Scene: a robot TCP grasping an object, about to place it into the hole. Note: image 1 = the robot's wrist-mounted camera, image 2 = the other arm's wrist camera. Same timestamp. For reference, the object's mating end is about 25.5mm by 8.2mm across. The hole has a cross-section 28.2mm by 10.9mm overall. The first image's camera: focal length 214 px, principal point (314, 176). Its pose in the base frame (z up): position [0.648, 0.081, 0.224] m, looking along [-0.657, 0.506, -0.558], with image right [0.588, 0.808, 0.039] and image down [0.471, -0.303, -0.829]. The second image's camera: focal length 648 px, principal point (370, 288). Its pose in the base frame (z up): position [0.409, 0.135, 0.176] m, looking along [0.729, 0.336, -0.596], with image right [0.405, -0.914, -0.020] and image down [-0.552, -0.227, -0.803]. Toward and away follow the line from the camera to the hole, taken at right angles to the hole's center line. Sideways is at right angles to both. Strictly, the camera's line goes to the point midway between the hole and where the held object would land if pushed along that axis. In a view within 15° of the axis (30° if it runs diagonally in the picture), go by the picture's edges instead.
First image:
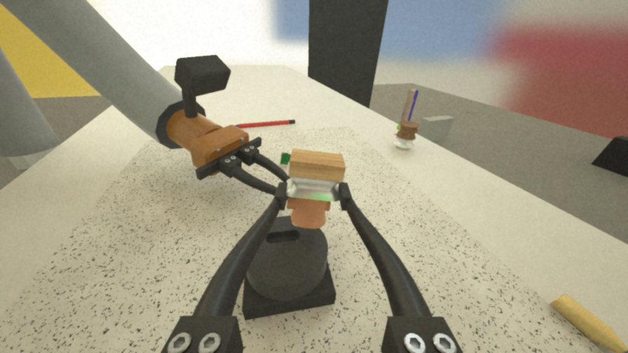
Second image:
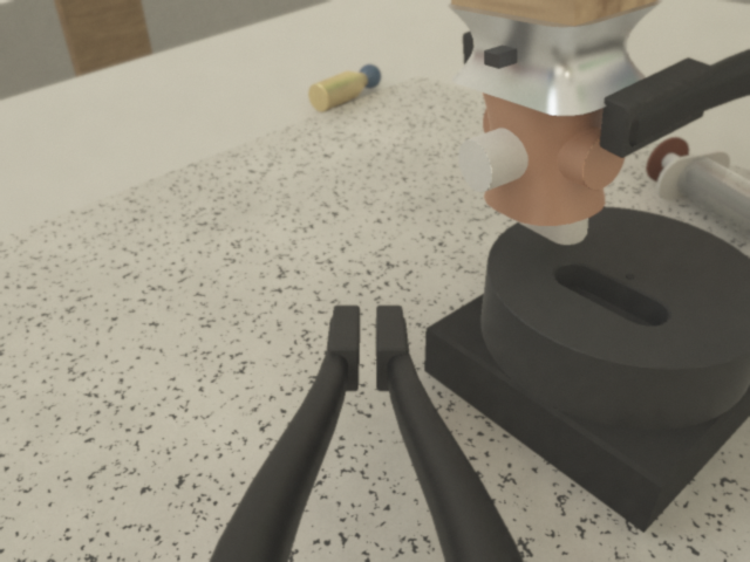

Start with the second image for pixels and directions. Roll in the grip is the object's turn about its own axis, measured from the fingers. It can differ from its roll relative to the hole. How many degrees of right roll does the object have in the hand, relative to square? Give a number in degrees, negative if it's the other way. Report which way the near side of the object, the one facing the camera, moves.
0
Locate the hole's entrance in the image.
(609, 292)
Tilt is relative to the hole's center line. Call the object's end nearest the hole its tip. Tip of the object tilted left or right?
Right
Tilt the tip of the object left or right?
Left
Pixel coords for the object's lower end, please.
(542, 223)
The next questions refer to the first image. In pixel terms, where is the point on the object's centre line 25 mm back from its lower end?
(311, 199)
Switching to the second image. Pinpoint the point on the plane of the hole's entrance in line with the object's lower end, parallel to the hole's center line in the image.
(536, 257)
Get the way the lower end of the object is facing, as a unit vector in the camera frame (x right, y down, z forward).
[0.13, 0.82, 0.56]
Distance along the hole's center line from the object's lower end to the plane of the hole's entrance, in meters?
0.0101 m
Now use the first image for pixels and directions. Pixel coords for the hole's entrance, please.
(283, 236)
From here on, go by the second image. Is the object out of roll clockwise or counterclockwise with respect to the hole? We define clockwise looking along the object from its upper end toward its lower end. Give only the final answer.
clockwise
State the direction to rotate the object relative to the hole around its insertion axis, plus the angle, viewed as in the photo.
counterclockwise, 11°
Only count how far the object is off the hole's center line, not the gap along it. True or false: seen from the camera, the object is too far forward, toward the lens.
False
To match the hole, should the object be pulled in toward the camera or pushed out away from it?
Pulled in
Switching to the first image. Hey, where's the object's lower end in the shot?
(307, 224)
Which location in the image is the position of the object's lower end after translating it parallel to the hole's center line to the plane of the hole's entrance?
(307, 232)
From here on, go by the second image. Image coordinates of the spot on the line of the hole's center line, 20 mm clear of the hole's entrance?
(628, 217)
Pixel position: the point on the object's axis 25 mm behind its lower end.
(544, 123)
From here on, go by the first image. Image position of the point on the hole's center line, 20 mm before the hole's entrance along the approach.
(282, 218)
